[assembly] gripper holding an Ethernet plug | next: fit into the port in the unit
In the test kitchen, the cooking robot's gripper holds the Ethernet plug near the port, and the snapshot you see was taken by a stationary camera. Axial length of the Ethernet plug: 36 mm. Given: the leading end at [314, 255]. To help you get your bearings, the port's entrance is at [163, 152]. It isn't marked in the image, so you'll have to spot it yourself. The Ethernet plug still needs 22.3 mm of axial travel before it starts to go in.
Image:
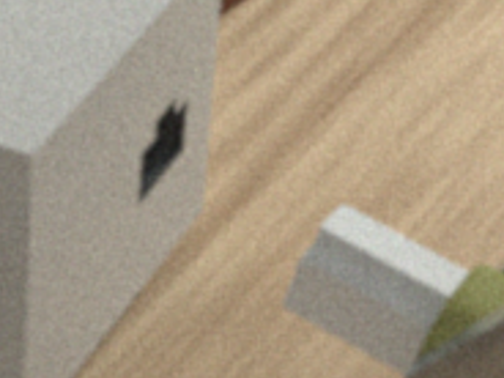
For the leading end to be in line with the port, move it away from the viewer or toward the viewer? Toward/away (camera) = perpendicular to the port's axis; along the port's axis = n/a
away
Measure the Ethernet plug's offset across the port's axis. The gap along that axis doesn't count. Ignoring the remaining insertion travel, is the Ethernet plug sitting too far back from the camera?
No.
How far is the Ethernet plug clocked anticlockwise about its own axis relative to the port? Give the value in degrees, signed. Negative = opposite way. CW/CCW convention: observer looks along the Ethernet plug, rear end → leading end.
-4
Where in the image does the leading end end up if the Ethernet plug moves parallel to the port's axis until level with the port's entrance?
[118, 192]
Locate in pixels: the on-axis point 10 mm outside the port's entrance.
[247, 178]
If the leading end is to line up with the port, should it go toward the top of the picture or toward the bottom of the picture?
up
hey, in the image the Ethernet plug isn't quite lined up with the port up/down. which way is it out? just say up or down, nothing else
down
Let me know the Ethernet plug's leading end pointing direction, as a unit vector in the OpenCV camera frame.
[-0.85, -0.47, 0.23]
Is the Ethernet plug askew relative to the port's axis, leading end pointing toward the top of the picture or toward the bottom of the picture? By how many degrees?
up, 11 degrees
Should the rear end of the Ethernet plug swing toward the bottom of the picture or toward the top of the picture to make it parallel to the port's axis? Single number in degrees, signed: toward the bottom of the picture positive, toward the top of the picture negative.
-11
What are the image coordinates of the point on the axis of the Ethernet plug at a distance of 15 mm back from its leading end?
[442, 326]
